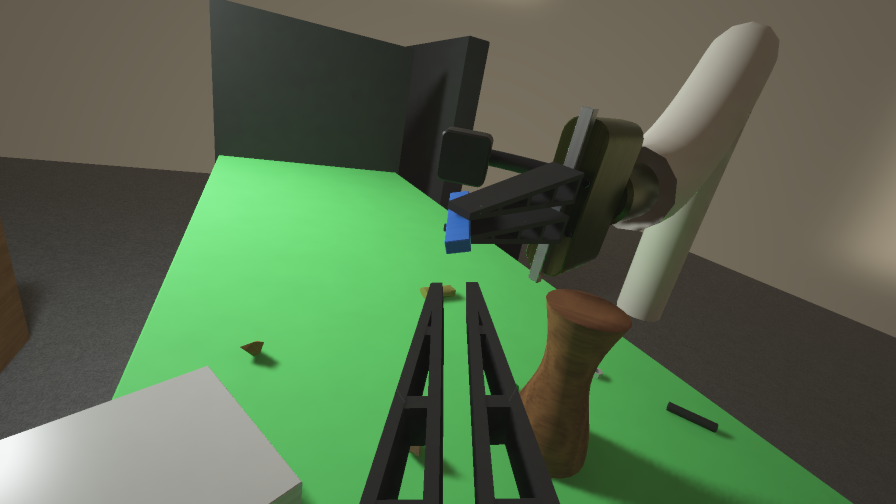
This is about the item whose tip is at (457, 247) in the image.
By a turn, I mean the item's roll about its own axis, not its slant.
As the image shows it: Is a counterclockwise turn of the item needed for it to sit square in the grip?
No

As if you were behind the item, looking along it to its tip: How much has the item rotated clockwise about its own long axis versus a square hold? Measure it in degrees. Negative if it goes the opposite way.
18

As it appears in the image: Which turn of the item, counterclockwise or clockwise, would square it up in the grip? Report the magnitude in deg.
Clockwise, 18°
